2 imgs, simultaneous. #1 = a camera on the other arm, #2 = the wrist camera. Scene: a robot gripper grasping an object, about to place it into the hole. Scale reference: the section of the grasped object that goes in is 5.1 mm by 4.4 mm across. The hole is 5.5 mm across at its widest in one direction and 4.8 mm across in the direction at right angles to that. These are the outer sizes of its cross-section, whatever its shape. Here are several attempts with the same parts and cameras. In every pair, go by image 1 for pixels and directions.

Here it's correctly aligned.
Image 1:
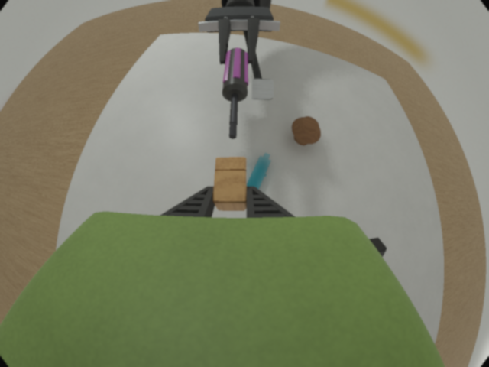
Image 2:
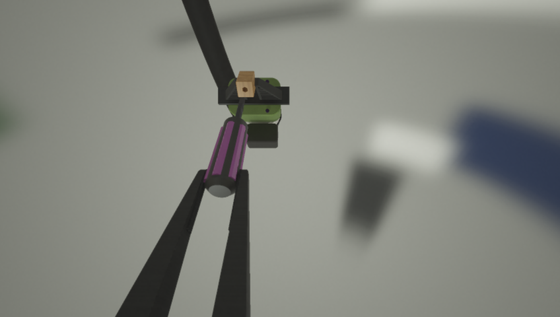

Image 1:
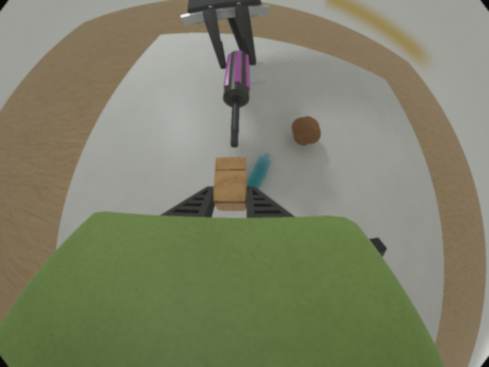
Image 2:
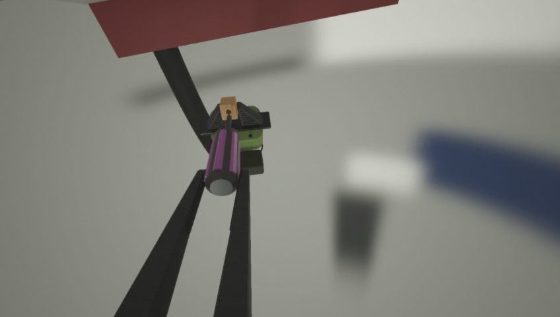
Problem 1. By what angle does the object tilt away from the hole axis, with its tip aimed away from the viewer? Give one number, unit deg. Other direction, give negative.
0.0

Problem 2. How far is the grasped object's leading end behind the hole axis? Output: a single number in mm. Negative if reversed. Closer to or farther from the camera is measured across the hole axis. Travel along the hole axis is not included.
-0.3
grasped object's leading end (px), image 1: (234, 145)

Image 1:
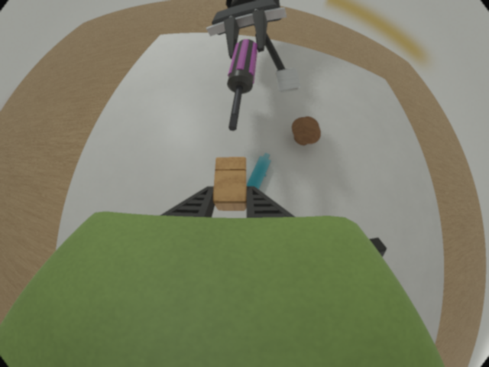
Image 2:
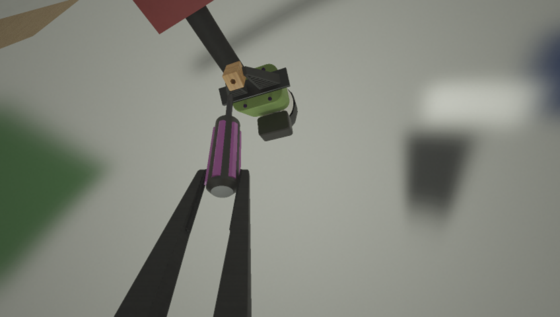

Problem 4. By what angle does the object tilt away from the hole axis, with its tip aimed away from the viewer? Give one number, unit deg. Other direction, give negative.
3.6

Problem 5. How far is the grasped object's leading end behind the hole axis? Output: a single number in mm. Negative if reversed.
-2.5
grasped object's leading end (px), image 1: (232, 129)

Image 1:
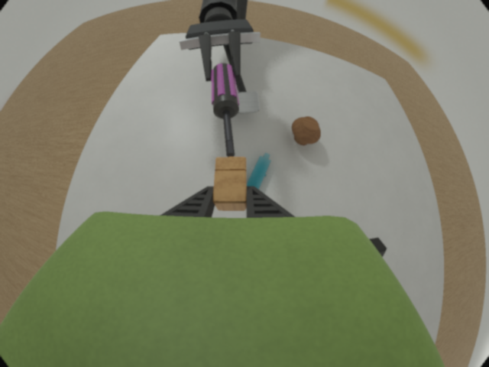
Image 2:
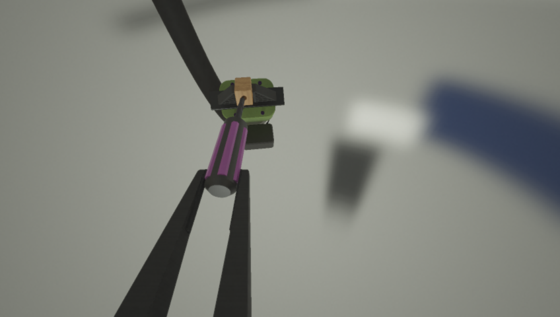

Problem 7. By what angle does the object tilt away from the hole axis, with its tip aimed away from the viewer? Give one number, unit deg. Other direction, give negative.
-4.6

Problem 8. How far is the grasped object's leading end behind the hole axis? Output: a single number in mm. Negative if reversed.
3.6
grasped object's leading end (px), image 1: (230, 155)

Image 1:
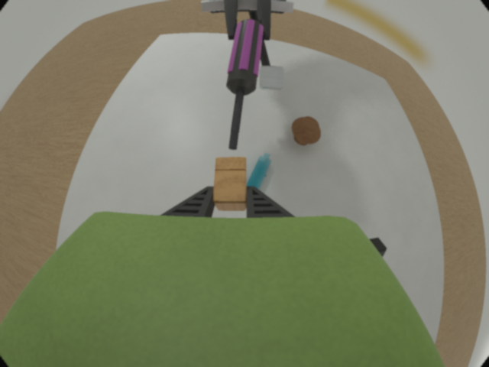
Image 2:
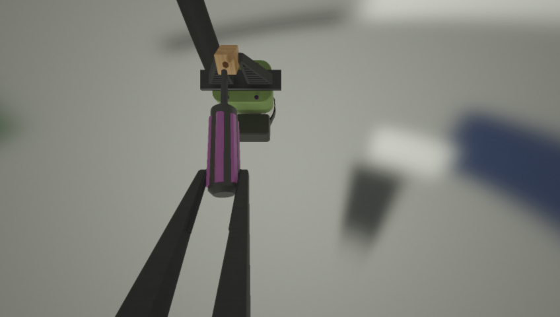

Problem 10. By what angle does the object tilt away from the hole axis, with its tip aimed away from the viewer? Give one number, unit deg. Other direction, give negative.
21.0

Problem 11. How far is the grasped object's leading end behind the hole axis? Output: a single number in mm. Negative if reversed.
-1.7
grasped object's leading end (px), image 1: (232, 149)

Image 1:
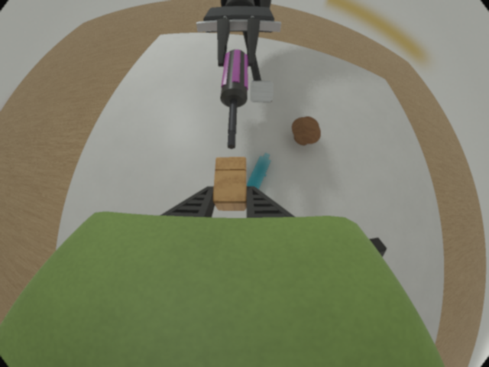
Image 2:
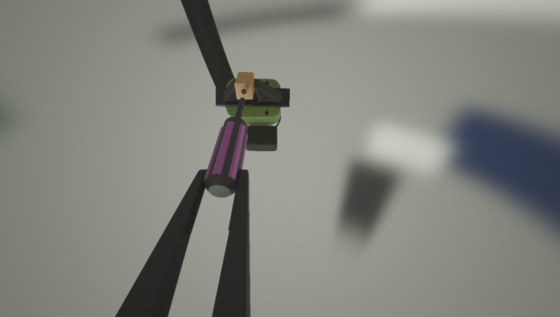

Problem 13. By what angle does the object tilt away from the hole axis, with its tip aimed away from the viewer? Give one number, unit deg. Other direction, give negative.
0.0

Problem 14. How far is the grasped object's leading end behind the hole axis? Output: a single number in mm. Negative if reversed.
-2.7
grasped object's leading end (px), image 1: (231, 147)
